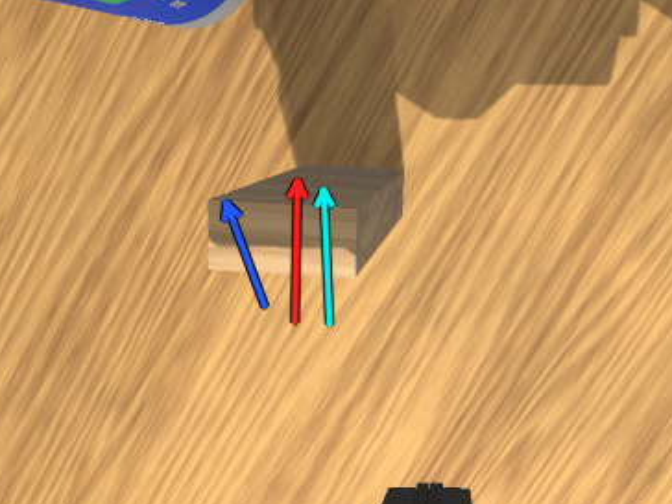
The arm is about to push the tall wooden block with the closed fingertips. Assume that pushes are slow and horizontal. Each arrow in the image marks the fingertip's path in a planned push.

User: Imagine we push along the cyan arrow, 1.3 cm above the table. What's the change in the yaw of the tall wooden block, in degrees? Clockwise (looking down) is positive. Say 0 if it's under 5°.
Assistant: 34
